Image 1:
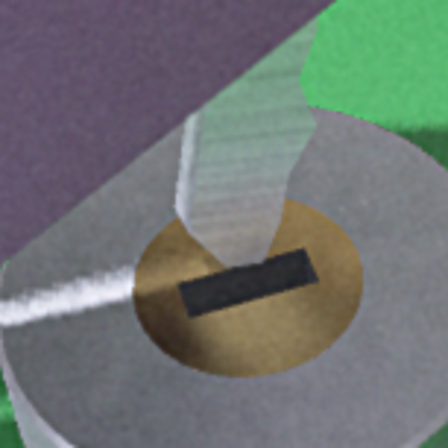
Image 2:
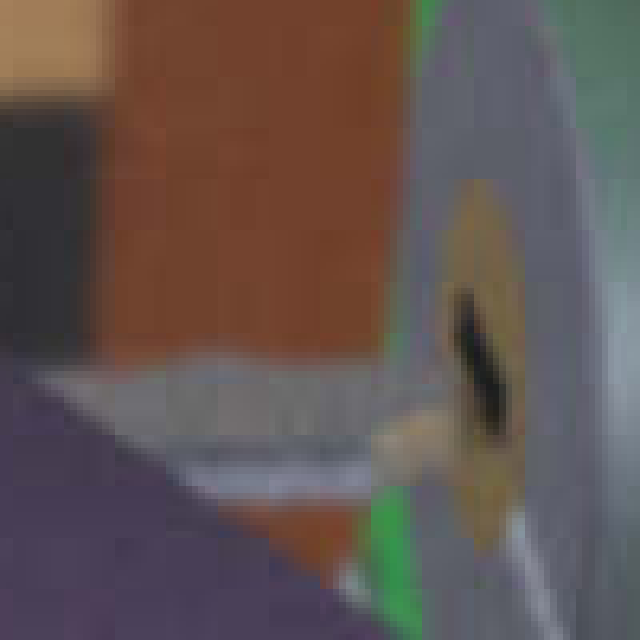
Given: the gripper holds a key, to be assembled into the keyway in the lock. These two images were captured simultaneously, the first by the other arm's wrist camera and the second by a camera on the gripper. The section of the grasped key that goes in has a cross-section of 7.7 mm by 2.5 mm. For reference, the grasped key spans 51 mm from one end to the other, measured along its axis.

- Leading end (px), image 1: (237, 252)
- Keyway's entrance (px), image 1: (248, 283)
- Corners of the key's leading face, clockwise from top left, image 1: (212, 241), (247, 236), (263, 262), (227, 267)
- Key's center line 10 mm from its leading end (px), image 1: (258, 113)
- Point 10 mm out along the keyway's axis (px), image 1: (235, 171)
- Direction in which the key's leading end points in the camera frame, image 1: [-0.16, 0.80, 0.58]
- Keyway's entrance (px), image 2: (481, 365)
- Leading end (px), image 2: (459, 412)
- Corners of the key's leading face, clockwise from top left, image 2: (459, 366), (462, 426), (459, 457), (456, 397)
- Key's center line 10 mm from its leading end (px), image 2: (197, 421)
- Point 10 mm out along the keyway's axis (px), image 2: (216, 375)
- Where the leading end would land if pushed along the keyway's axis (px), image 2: (475, 411)
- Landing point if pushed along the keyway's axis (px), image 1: (238, 258)
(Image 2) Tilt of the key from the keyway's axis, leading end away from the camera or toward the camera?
Toward
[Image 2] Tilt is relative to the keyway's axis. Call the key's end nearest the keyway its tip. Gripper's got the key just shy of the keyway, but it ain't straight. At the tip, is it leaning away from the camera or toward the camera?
Toward
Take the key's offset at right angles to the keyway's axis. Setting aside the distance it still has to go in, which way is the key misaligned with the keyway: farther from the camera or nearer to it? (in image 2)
Farther
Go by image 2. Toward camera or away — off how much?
1 mm away from the camera.
